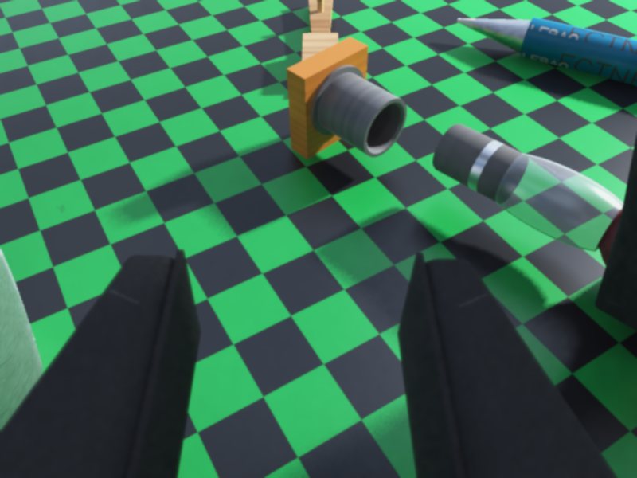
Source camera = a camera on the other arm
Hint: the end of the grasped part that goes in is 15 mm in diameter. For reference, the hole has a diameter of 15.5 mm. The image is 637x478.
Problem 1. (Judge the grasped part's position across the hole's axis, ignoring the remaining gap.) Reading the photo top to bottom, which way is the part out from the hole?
Toward the top

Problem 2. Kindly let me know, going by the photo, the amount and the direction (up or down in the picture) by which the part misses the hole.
Up, 4.3 mm

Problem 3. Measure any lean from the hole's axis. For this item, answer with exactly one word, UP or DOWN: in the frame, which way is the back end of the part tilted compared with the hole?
UP

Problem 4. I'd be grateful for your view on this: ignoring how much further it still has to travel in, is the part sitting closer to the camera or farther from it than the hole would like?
farther

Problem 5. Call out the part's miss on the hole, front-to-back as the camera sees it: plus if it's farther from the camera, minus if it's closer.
+4.3 mm

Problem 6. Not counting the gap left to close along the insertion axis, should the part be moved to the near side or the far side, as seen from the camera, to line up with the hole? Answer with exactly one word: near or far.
near

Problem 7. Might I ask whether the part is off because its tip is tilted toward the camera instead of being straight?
Yes

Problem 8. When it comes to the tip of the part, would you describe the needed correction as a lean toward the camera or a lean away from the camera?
Away

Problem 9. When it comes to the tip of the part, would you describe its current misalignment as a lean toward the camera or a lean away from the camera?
Toward
